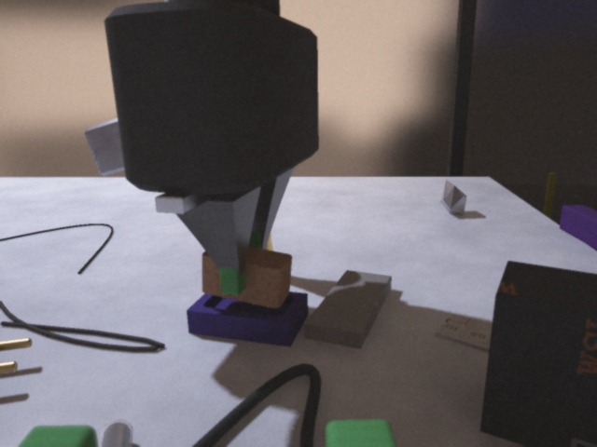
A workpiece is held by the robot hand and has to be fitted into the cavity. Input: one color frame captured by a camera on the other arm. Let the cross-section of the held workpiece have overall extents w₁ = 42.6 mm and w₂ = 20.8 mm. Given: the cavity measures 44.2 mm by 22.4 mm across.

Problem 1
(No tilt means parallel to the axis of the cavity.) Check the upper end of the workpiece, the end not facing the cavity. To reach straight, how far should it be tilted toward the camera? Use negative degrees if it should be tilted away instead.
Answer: -4°
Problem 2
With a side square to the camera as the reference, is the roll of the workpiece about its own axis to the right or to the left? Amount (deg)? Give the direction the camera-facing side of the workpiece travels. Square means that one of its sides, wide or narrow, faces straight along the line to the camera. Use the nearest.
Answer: 21° left
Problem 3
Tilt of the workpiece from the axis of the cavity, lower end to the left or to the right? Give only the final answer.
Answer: Left
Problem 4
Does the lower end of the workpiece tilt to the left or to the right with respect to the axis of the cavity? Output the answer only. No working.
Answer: Left
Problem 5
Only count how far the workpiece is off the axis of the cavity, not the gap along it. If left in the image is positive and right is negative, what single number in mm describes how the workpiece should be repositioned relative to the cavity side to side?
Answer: -1.1 mm
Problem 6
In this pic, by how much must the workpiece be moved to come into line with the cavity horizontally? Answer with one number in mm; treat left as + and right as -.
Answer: -1.1 mm
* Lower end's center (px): [246, 291]
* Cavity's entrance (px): [249, 301]
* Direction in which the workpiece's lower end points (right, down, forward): [-0.08, 0.94, 0.34]
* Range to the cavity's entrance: 24.1 cm
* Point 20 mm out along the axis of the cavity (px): [246, 266]
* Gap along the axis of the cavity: 5.5 mm
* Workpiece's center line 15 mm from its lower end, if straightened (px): [244, 265]
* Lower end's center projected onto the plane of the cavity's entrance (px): [246, 301]
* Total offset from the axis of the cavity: 1.2 mm
